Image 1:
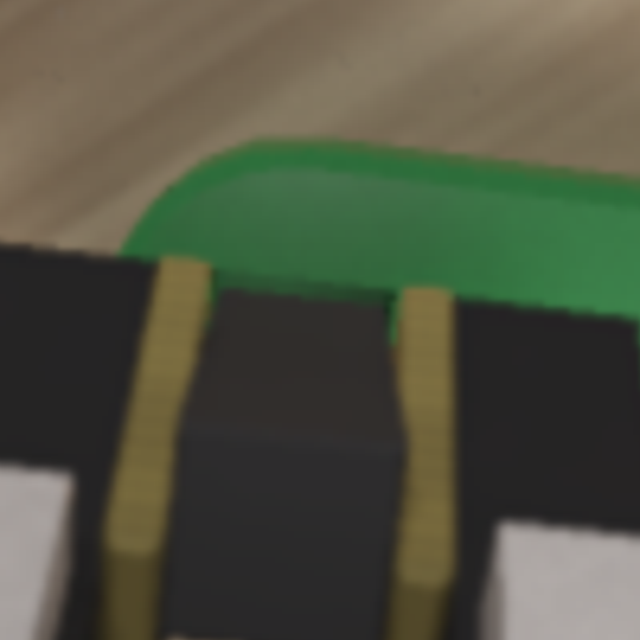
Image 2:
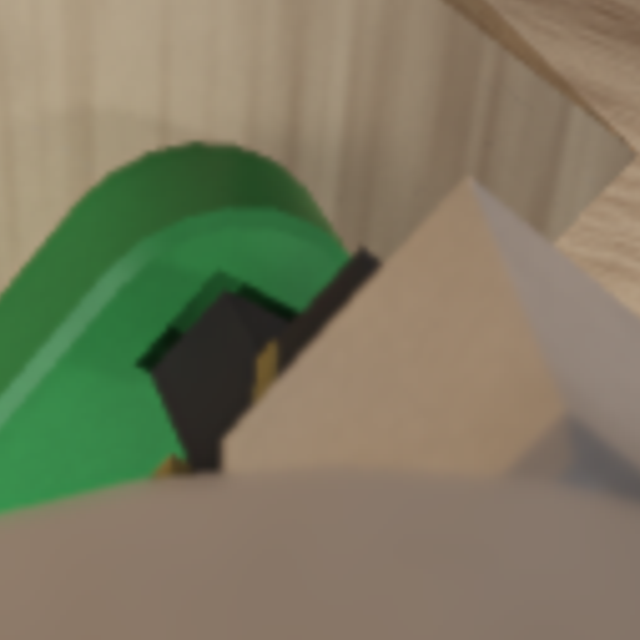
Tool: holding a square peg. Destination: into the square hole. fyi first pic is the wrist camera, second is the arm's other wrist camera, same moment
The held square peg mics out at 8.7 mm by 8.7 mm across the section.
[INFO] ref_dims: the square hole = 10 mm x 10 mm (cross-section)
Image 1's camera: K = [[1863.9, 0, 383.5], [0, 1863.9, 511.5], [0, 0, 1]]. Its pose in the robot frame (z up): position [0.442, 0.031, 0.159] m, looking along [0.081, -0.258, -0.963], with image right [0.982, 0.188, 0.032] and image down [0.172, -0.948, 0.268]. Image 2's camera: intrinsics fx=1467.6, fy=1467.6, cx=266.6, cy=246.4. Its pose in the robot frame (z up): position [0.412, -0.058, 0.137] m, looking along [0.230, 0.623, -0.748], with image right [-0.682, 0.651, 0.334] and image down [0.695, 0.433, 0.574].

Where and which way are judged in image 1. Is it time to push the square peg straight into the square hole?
Yes. It's lined up and straight, so push it straight in.
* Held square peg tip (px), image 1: [293, 374]
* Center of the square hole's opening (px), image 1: [294, 369]
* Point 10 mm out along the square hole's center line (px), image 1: [291, 409]
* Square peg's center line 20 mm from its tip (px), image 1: [287, 464]
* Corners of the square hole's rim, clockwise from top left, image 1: [212, 268], [396, 290], [373, 467], [194, 447]
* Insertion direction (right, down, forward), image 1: [-0.03, -0.27, 0.96]
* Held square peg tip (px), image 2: [227, 349]
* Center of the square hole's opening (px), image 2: [223, 341]
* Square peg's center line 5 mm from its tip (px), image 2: [249, 393]
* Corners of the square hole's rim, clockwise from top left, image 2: [218, 268], [311, 318], [229, 408], [133, 365]
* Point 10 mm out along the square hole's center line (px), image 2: [268, 430]
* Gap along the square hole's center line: 1.0 mm
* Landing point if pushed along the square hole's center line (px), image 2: [223, 340]
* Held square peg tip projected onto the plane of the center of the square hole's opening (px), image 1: [293, 370]

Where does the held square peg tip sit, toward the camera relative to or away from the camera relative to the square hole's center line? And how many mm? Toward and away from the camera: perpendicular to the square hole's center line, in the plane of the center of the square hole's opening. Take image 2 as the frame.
0.1 mm toward
